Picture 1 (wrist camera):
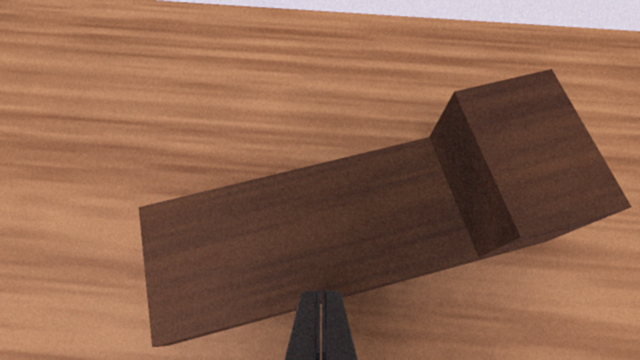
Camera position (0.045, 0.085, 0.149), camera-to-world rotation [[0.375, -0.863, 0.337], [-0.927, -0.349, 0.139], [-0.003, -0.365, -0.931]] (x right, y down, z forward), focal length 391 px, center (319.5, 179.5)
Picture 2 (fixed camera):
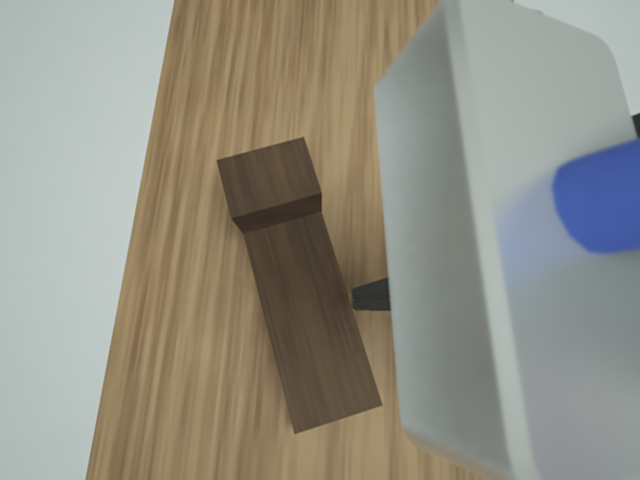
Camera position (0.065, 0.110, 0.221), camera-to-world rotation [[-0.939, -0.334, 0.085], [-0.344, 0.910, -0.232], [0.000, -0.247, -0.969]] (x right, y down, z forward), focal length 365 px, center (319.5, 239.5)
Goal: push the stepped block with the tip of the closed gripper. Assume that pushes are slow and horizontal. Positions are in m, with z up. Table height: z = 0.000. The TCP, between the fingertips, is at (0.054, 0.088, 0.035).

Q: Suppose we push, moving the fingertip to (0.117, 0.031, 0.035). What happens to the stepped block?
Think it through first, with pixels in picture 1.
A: The push goes from (320, 298) to (567, 176).
In picture 1, it goes mostly right.
The center of mass is at (399, 207). Projected to the push's height, it's at (412, 186).
The push's line passes below the center of mass.
Pushing right, below the center of mass, turns it counterclockwise.
Answer: It slides, and turns counterclockwise by about 15° (seen from above).
